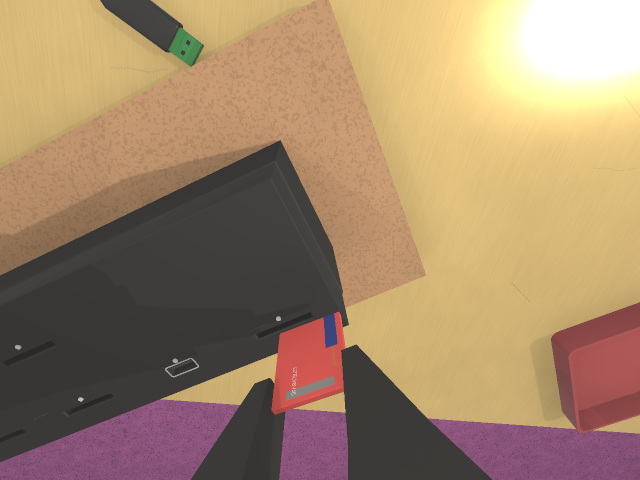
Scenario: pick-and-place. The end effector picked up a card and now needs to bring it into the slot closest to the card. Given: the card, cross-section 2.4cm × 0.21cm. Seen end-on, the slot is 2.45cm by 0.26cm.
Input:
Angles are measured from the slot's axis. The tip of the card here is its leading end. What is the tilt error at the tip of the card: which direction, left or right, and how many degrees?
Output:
Right, 2.0°
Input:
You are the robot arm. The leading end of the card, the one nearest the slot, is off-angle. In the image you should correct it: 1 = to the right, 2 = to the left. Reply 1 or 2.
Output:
2
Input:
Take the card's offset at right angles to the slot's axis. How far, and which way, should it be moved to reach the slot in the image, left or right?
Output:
10 mm left
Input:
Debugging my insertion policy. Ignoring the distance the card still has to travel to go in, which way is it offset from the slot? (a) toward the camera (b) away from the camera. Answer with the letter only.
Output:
a
